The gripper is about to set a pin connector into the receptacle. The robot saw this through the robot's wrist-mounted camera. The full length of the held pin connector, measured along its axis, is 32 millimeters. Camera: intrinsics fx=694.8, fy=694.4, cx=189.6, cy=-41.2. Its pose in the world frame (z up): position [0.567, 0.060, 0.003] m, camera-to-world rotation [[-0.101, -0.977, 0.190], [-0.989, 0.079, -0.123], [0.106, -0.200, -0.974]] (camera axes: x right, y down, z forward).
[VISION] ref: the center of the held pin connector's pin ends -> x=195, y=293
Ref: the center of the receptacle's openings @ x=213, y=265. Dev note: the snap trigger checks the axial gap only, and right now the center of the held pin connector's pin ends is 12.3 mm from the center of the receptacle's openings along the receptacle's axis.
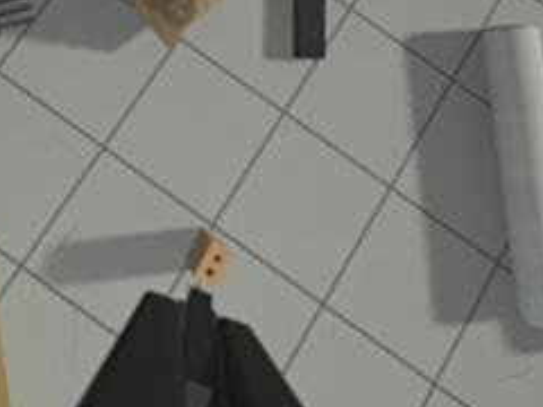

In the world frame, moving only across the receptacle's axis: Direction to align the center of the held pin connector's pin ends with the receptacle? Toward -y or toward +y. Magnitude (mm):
5 mm -y
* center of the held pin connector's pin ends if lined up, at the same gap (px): x=224, y=283
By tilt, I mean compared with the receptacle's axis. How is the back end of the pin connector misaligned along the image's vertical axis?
Tilted down
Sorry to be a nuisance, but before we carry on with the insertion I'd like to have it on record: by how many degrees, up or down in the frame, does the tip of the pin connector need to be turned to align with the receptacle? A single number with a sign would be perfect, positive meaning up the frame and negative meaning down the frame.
-8°
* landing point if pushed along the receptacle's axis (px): x=187, y=274
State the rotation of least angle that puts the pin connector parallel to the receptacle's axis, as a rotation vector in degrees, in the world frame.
[8, 7, 0]
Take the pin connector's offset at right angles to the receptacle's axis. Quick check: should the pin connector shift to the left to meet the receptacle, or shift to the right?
It should shift to the right.
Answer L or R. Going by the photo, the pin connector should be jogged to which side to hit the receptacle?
R
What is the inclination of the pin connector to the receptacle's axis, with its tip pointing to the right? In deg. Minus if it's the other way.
7
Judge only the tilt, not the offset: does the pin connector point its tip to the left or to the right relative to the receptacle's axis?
right
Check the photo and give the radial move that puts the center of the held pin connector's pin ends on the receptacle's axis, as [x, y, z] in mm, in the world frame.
[0.8, -4.7, 0.0]
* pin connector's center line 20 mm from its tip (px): x=193, y=356
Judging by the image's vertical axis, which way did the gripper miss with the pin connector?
Down
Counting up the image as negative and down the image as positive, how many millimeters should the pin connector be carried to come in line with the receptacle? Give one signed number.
-1 mm
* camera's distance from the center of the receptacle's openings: 13.4 cm
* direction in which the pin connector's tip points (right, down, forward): [0.02, 0.07, 1.00]
